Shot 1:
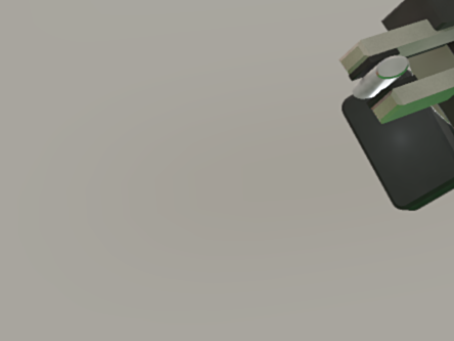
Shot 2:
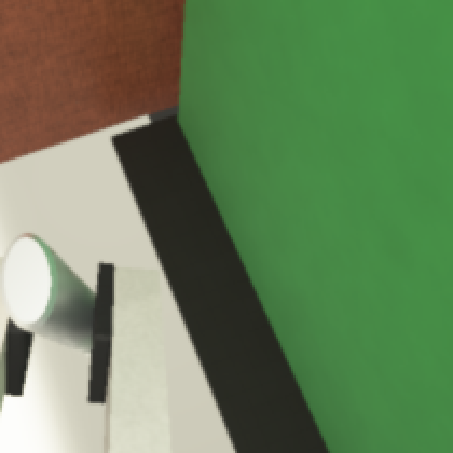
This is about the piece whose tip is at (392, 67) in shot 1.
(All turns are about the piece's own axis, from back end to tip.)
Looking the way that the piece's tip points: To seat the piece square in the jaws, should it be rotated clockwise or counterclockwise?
clockwise
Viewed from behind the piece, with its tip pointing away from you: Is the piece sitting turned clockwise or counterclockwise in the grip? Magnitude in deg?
counterclockwise, 10°
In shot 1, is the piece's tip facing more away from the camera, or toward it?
toward
